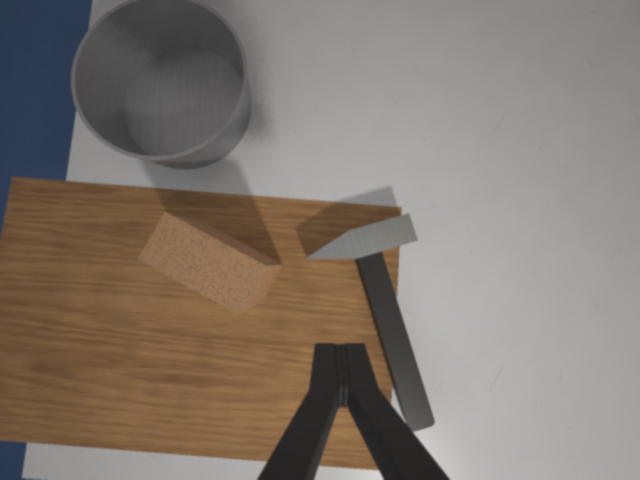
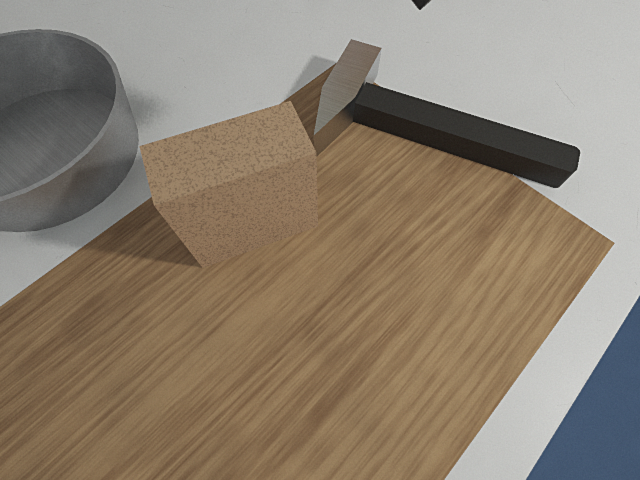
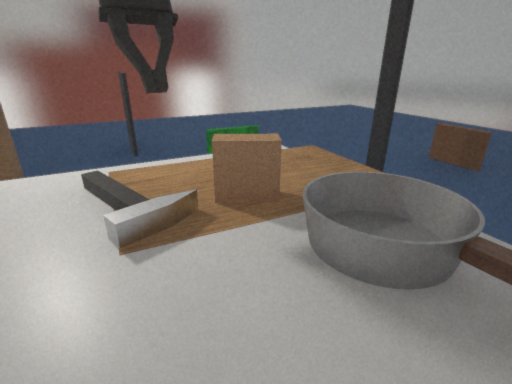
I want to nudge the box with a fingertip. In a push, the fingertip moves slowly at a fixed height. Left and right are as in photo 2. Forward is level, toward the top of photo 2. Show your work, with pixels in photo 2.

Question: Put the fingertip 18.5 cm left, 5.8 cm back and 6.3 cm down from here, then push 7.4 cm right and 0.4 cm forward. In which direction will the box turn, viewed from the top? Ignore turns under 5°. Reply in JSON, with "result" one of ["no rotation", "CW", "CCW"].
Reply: Center of mass: (242, 192)
Path: (54, 178) to (196, 171)
Looking along the push, its line passes 0.9 cm right of the center of mass.
Pushing on the right turns it counterclockwise.
Answer: {"result": "CCW"}
